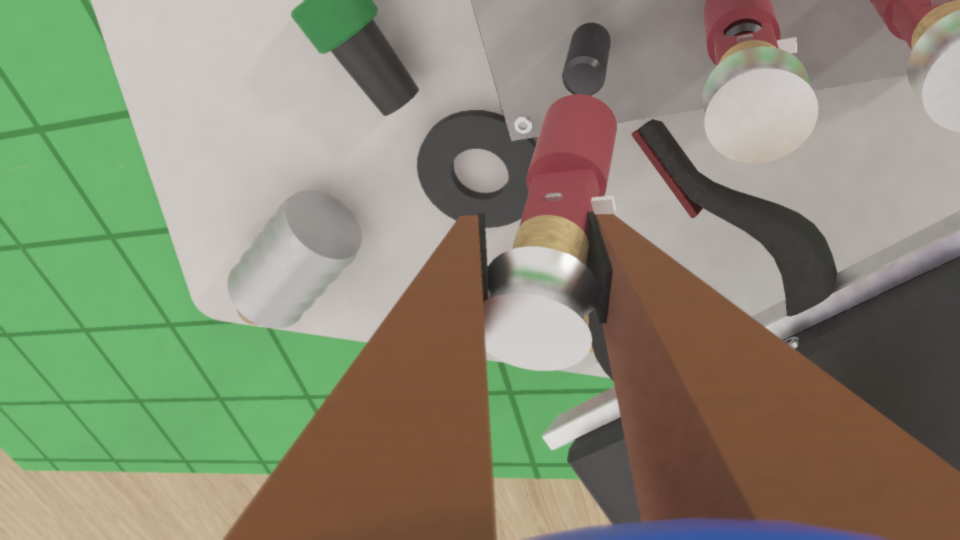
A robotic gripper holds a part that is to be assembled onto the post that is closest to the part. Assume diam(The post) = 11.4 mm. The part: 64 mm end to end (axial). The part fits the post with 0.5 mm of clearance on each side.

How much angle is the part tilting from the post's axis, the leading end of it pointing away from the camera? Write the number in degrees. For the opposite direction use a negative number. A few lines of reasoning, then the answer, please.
If it were straight, the part would be seen about 28° from end-on
It's seen about 35° from end-on
Its rear end leans 35 - 28 = 7° farther from the camera, so its leading end points closer to the camera
Answer: -7
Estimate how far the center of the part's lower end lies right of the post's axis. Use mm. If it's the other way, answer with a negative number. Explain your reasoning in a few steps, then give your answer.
Leading end at (580, 125), post at (583, 79)
Gap along the axis ≈ 25.0 mm
Pushed straight on, it lands at (588, 81)
Its miss has a component of 5.9 px right
Scale that way ≈ 3.81 px/mm
Offset = 5.9 / 3.81 = 1.5 mm
Answer: 1.5
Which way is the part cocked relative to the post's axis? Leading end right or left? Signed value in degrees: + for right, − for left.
1
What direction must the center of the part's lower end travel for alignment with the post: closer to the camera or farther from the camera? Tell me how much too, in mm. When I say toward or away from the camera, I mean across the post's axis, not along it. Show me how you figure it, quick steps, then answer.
Leading end at (580, 125), post at (583, 79)
Gap along the axis ≈ 25.0 mm
Pushed straight on, it lands at (588, 81)
Its miss has a component of 1.2 px farther from the camera
Scale that way ≈ 3.6 px/mm
Offset = 1.2 / 3.6 = 0.3 mm
Answer: closer, 0.3 mm
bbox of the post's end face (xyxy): [566, 63, 599, 94]
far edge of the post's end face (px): (580, 94)
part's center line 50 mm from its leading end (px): (544, 276)
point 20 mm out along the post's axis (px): (576, 113)
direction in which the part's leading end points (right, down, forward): [0.23, -0.71, 0.67]
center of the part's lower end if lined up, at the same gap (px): (574, 122)
